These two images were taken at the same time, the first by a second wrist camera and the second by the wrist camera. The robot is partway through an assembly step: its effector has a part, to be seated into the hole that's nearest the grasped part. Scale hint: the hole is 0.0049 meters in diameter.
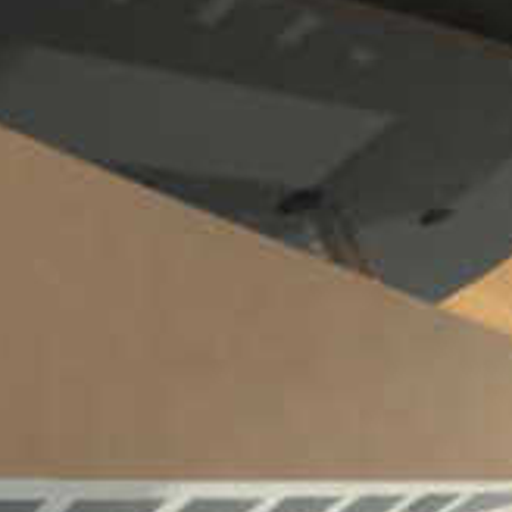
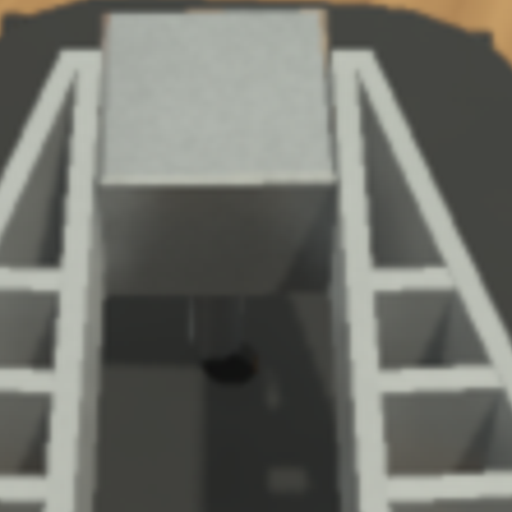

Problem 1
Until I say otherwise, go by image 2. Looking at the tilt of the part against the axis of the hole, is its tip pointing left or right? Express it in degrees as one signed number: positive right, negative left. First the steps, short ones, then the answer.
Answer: Tip at [216, 340]
30 mm back along its center line: [216, 129]
If it were straight, that would be at [255, 131]
The difference has a component of 38.6 px left
At about 13.89 px/mm, that's 38.6 / 13.89 = 2.8 mm
Its back end leans asin(2.8 / 30) = 5° that way, so its tip points right
=> 5
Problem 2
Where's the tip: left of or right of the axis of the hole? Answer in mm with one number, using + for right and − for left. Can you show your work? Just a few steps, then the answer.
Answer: Tip at [216, 340], hole at [229, 362]
Gap along the axis ≈ 2.0 mm
Pushed straight in, it lands at [214, 351]
Its miss has a component of 17.6 px left
Scale that way ≈ 11.99 px/mm
Offset = 17.6 / 11.99 = 1.5 mm
=> -1.5
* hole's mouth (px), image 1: [300, 201]
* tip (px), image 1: [322, 213]
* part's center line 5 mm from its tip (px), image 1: [341, 257]
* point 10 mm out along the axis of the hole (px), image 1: [332, 295]
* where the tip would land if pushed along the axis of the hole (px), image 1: [316, 195]
